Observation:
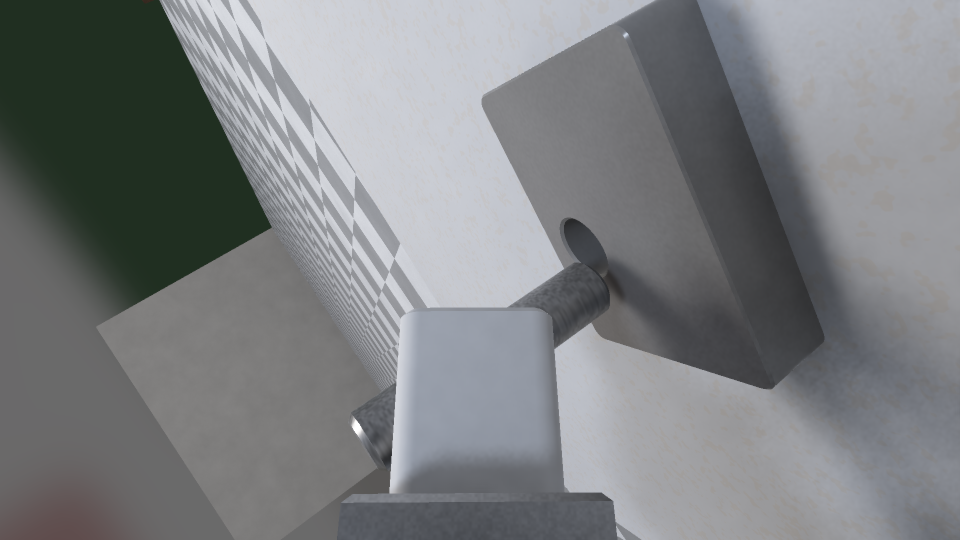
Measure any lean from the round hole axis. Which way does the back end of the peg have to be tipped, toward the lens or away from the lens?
Away from the lens
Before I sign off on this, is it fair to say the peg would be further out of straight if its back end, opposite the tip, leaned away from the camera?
No
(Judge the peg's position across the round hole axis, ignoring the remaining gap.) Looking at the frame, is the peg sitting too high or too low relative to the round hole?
Too low
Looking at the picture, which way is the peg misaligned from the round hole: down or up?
Down
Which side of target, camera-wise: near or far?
Near.
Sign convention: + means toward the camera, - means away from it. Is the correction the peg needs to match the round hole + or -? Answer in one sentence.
The correction is -.
